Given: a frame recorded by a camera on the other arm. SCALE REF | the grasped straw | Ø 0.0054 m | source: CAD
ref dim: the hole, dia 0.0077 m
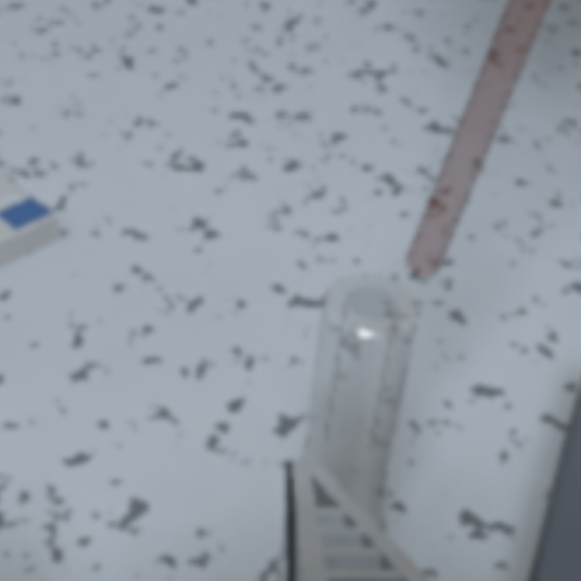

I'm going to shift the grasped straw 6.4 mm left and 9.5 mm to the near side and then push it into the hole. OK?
Not yet. Swing the grasped straw's back end 9.8 deg left and 8.0 deg to the near side, pivoting on its tip. Then make that move, and push it straight in.
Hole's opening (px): (371, 302)
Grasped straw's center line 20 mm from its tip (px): (467, 153)
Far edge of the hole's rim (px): (374, 286)
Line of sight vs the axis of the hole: 50.4 deg
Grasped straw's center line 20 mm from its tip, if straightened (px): (442, 157)
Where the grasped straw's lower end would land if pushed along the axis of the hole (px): (420, 271)
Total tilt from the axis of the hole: 12.7 deg
